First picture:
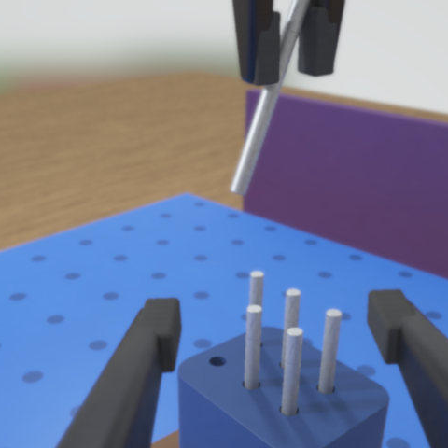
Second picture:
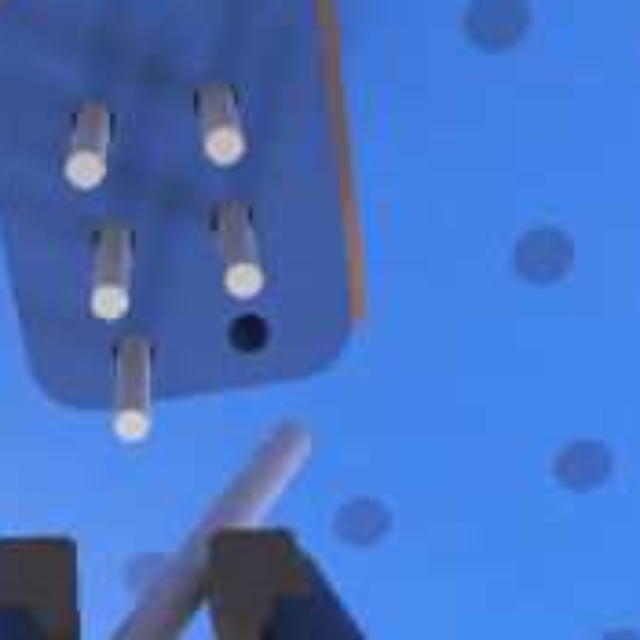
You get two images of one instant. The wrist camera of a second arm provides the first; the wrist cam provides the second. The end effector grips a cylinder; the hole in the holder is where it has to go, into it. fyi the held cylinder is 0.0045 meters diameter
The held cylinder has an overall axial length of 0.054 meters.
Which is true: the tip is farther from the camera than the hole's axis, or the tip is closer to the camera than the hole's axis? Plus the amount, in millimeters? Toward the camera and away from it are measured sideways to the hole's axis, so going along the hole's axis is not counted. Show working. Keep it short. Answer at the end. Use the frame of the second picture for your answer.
The second picture: tip at [289, 440], hole at [248, 334]
The first picture: tip at [237, 192], hole at [217, 361]
Let g be the gap along the axis, d the offset away from the second picture's camera, and s the offset to the right in the second picture
s ≈ 2.4 mm
In the second picture it looks 11.5 mm out along the axis: 0.33 g + 0.94 d - 0.02 s = 11.5
In the first picture it looks 46.4 mm out along the axis: 0.83 g + 0.41 d - 0.38 s = 46.4
Solving: g = 61.6 mm, d = -9.3 mm
Answer: 9.3 mm closer
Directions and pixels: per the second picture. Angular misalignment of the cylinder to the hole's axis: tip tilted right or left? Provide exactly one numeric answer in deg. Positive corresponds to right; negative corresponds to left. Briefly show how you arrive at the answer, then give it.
Tip at [289, 440]
30 mm back along its center line: [194, 571]
If it were straight, that would be at [318, 578]
The difference has a component of 121.1 px left
At about 11.68 px/mm, that's 121.1 / 11.68 = 10.4 mm
Its rear end leans asin(10.4 / 30) = 20° that way, so its tip points right
Answer: 20
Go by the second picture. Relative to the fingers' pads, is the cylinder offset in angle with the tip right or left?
Right
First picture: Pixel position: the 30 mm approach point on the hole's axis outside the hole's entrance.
[218, 281]
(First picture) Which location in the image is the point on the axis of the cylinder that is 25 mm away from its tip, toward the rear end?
[266, 104]
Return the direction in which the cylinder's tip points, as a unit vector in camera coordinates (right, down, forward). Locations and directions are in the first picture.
[-0.32, 0.92, 0.23]
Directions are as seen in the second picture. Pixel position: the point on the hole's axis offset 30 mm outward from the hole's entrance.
[262, 413]
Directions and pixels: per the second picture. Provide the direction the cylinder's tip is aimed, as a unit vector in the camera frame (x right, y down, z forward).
[0.39, -0.41, 0.82]
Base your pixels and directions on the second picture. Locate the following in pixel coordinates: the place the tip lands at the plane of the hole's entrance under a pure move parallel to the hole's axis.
[253, 266]
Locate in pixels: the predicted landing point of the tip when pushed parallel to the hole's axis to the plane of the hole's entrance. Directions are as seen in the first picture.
[232, 376]
